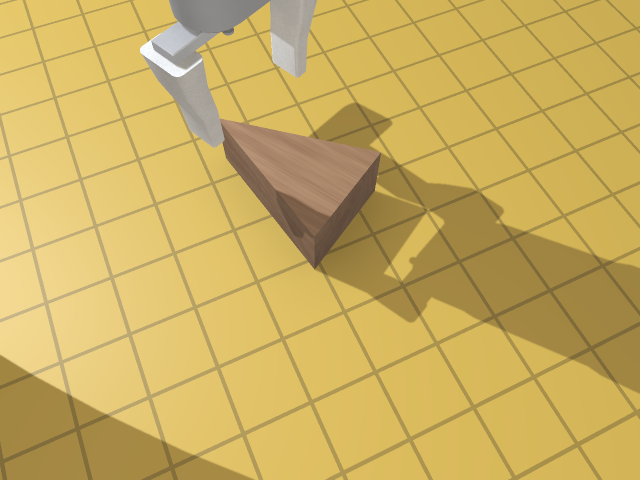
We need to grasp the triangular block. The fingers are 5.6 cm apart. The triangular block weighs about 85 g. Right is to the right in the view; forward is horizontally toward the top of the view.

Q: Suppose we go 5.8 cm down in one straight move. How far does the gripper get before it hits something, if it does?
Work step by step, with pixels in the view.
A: Path of the gripper's tip: (249, 98) to (259, 162)
Height above the table: 8.0 cm to 2.2 cm
Nothing is in the way.
Answer: All the way
